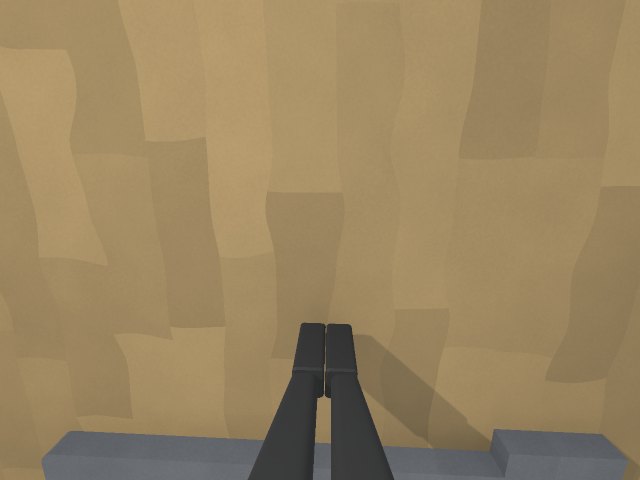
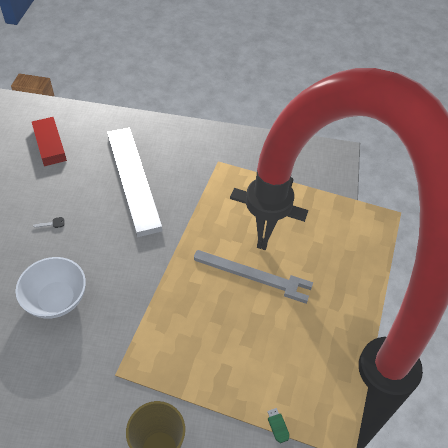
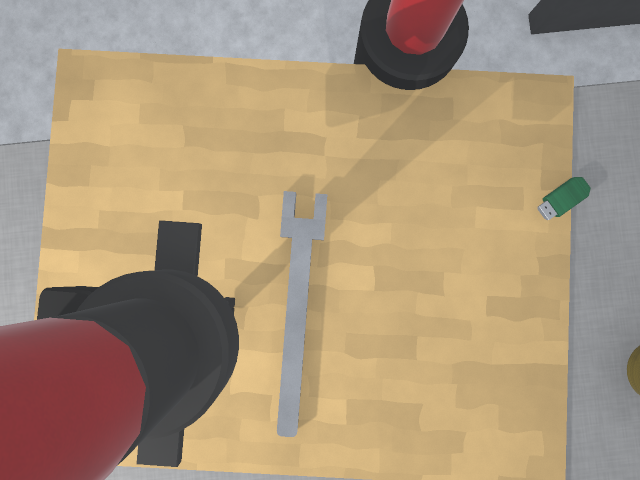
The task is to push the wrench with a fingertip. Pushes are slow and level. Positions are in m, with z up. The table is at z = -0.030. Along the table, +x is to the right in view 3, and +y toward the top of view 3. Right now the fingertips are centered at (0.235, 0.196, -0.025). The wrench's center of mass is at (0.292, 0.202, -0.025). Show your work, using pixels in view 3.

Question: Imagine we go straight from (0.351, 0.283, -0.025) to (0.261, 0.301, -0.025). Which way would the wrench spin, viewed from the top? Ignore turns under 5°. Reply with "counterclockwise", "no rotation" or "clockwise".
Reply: Center of mass: (297, 300)
Path: (367, 203) to (260, 182)
Looking along the push, its line passes 0.092 m right of the center of mass.
Pushing on the right turns it counterclockwise.
Answer: counterclockwise
